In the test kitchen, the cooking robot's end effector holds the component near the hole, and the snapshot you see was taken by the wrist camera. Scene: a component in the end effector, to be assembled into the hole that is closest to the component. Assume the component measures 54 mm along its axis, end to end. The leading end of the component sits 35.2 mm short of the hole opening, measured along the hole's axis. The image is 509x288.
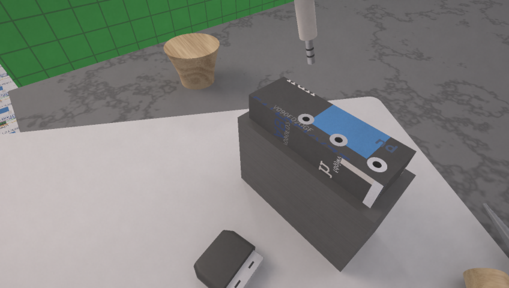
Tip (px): (311, 63)
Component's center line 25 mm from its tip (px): (305, 10)
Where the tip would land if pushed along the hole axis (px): (301, 119)
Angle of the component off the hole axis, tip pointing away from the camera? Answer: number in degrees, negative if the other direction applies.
7
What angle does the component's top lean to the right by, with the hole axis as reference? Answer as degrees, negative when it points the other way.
-14
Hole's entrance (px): (306, 119)
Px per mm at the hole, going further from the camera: 1.1
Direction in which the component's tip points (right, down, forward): [0.26, 0.62, 0.74]
